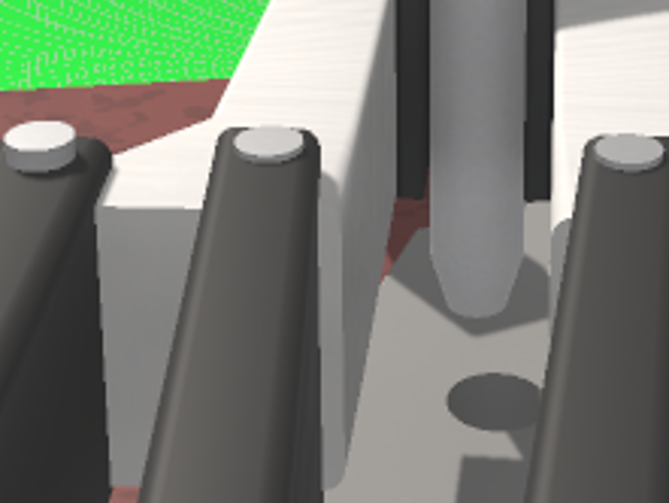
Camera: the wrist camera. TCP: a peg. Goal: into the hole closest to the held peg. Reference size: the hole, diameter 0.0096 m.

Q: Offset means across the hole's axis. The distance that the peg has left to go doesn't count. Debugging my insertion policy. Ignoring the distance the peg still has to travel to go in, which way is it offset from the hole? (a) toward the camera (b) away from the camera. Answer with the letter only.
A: b
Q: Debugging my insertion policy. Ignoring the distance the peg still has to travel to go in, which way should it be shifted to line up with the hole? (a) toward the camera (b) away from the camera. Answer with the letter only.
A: a
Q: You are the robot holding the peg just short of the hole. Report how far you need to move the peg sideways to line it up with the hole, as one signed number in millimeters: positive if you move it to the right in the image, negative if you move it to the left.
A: +2 mm
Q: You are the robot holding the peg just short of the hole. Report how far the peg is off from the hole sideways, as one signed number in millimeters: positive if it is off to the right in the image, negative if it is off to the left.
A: -2 mm
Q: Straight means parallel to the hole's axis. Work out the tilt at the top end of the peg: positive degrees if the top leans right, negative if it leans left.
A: -2.0°
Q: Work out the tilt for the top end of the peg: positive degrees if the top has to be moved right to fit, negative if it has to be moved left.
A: +2.0°
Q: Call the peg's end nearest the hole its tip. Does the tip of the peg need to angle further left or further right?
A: Further left
